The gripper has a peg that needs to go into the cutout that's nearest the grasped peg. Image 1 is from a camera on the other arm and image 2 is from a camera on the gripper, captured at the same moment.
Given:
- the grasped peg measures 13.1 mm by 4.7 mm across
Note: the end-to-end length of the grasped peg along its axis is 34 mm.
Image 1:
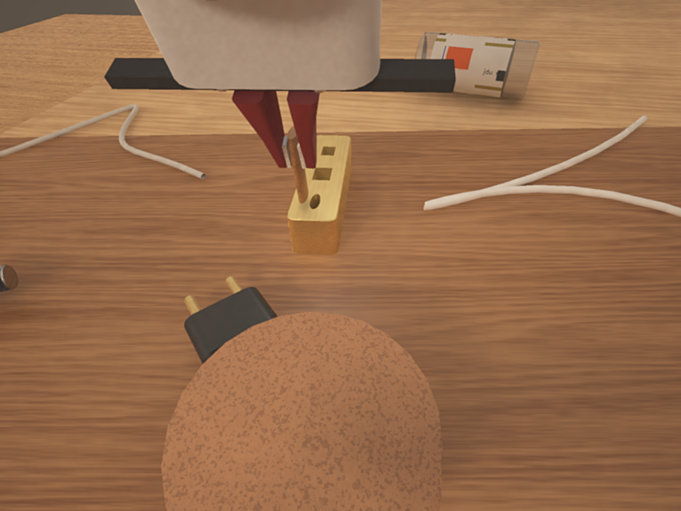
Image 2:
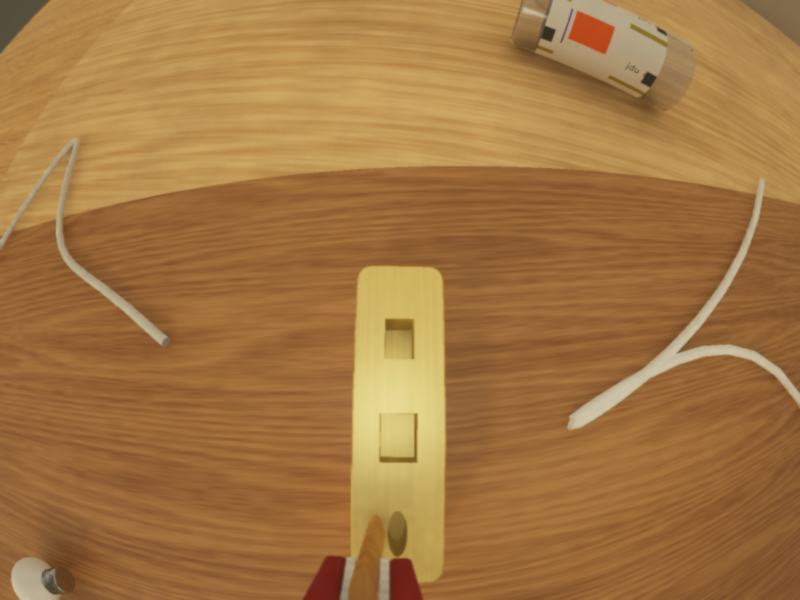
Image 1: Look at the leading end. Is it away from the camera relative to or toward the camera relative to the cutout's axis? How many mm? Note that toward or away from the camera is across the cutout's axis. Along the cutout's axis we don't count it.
away, 1.3 mm
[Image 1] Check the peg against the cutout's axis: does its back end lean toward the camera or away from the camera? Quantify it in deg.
toward, 1.0°
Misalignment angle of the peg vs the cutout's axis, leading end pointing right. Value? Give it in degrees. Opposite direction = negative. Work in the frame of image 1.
2.2
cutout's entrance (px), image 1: (315, 201)
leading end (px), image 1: (303, 195)
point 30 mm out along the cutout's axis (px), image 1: (310, 146)
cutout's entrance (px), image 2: (397, 534)
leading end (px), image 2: (375, 537)
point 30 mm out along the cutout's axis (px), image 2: (400, 580)
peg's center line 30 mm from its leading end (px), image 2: (364, 589)
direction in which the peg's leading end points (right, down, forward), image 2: [0.01, 0.28, 0.96]
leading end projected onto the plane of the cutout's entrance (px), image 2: (375, 533)
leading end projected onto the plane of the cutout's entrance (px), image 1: (304, 200)
